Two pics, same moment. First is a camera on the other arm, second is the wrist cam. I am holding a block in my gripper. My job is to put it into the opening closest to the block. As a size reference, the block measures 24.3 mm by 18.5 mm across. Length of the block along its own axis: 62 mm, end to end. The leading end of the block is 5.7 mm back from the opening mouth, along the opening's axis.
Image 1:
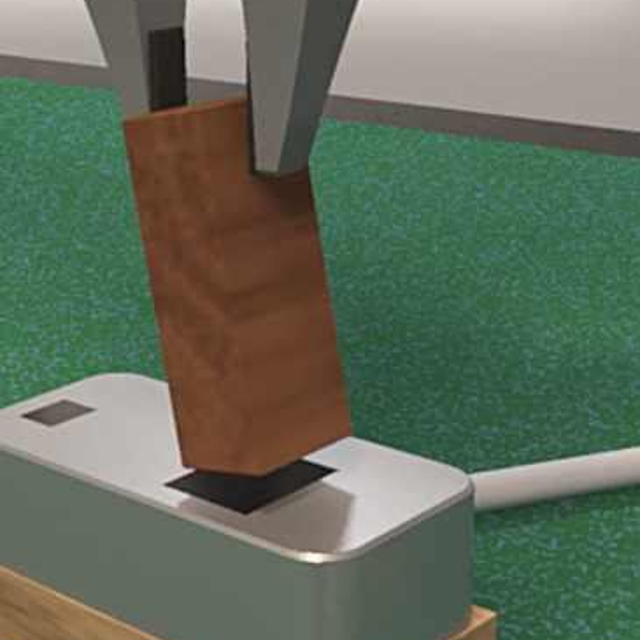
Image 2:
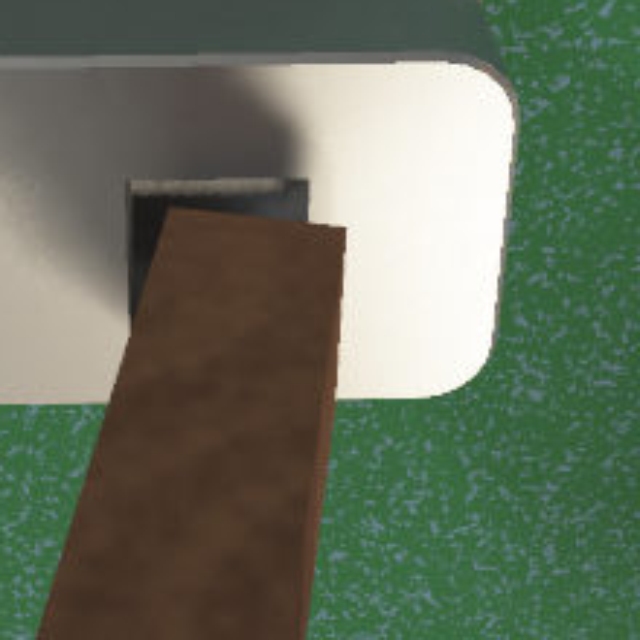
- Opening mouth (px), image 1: (250, 477)
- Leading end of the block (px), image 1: (267, 452)
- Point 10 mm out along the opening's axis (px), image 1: (249, 424)
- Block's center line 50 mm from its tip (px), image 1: (220, 171)
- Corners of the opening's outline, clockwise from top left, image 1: (161, 484), (255, 443), (339, 470), (246, 515)
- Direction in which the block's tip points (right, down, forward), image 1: [0.18, 0.98, 0.12]
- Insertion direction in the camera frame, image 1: [0.05, 0.96, 0.27]
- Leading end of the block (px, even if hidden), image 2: (254, 307)
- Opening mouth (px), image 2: (217, 275)
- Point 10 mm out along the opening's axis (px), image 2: (220, 336)
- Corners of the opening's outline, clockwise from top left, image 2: (124, 180), (309, 178), (303, 363), (130, 366)
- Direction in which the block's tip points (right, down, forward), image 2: [0.18, -0.44, 0.88]
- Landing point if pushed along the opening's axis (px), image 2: (251, 273)
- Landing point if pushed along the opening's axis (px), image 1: (268, 482)
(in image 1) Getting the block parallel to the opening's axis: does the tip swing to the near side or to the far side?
Far side
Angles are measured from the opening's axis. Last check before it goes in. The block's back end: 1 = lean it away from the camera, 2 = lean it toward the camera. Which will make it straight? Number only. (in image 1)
2
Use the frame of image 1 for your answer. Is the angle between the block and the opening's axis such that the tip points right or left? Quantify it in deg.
Right, 8 degrees
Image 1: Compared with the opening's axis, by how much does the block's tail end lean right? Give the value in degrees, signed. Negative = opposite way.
-8
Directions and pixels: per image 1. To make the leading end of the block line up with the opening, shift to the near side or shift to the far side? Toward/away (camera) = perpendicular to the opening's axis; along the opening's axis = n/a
Far side
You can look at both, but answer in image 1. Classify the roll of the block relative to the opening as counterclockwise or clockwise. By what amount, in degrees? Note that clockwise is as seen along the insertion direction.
Clockwise, 1 degree
